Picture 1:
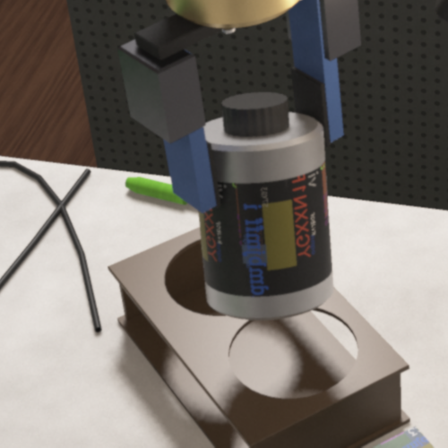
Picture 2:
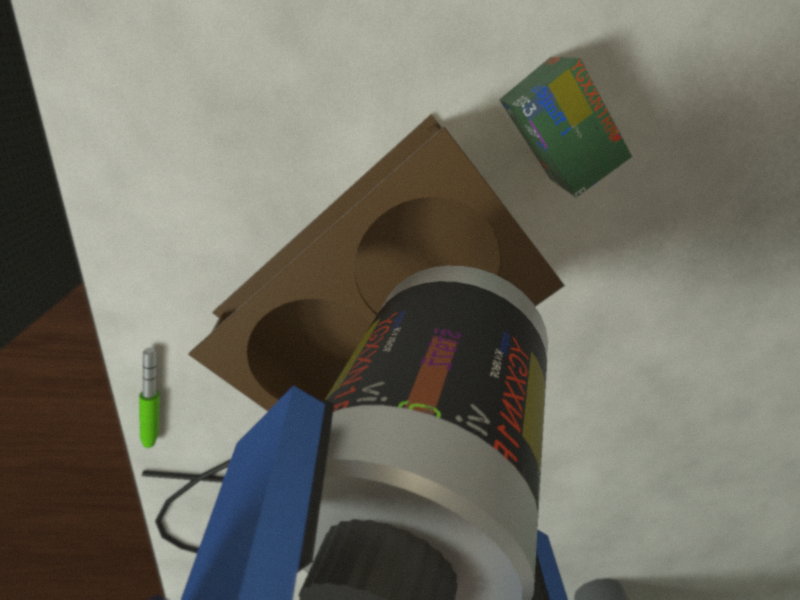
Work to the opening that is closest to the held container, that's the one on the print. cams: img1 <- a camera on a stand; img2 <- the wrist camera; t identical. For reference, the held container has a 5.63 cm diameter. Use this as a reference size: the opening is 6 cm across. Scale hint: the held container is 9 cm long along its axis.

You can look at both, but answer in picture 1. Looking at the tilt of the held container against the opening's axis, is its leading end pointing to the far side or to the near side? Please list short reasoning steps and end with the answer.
If it were straight, the held container would be seen about 47° from end-on
It's seen about 68° from end-on
Its back end leans 68 - 47 = 21° to the far side, so its leading end points to the near side
Final answer: Near side

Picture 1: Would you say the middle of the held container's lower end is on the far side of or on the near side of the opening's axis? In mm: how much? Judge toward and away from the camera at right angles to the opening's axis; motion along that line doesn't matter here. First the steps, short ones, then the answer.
Picture 1: leading end at (270, 296), opening at (293, 350)
Picture 2: leading end at (461, 336), opening at (428, 269)
Let g be the gap along the axis, d the offset away from picture 1's camera, and s the offset to the right in picture 1
s ≈ -8.1 mm
In picture 1 it looks 24.3 mm out along the axis: 0.7 g + 0.71 d + 0.01 s = 24.3
In picture 2 it looks 4.4 mm across the axis (right is positive): -1.0 d + 0.05 s = 4.4
Solving: g = 39.7 mm, d = -4.8 mm
Final answer: Near side, 4.8 mm
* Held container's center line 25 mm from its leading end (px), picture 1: (266, 243)
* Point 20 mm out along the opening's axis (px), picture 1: (290, 319)
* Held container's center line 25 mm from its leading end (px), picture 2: (445, 386)
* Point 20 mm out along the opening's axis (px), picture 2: (435, 292)
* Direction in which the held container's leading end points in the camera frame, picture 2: [0.29, -0.53, 0.80]
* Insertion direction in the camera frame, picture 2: [-0.07, -0.48, 0.87]
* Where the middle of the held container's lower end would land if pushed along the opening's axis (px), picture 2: (443, 284)
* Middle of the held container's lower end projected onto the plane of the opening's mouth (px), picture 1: (276, 359)

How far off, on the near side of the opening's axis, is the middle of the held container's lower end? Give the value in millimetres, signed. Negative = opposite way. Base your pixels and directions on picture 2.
-8.4

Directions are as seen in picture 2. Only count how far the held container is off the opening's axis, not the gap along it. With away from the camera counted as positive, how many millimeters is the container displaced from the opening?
8.4 mm
